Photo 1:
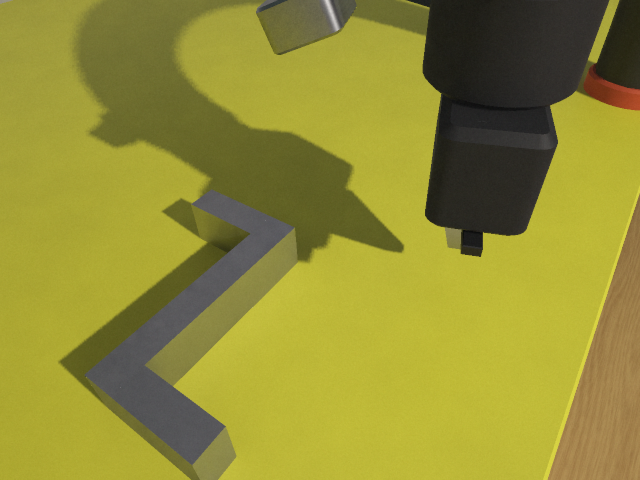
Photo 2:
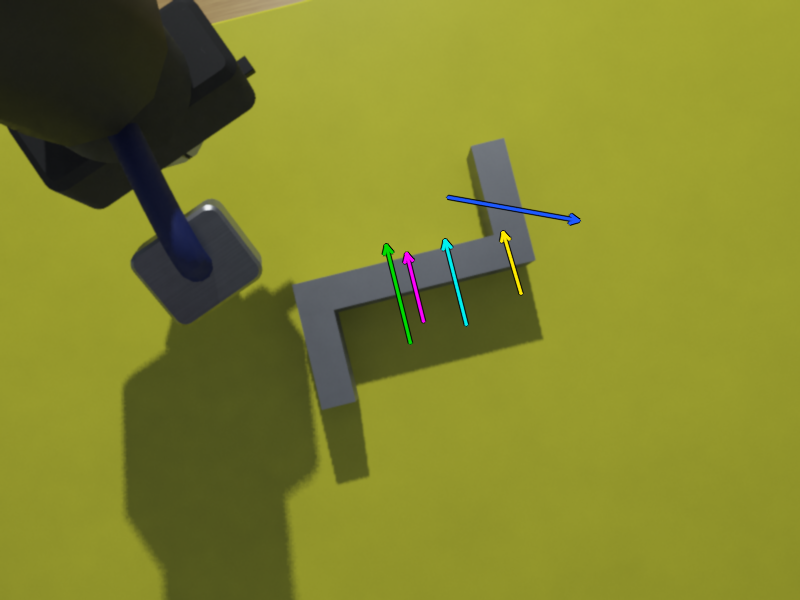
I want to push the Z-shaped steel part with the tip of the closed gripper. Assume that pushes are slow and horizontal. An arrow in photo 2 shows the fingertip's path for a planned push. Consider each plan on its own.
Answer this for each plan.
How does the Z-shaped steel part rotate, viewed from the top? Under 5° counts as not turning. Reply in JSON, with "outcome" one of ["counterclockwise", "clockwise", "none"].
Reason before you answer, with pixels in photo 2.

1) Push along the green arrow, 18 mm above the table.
Center of mass: (413, 274)
Path: (410, 342) to (386, 245)
Looking along the push, its line passes 12 mm left of the center of mass.
Pushing on the left turns it clockwise.
Answer: {"outcome": "clockwise"}

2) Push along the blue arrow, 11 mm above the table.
Center of mass: (413, 274)
Path: (448, 197) to (578, 220)
Looking along the push, its line passes 54 mm left of the center of mass.
Pushing on the left turns it clockwise.
Answer: {"outcome": "clockwise"}
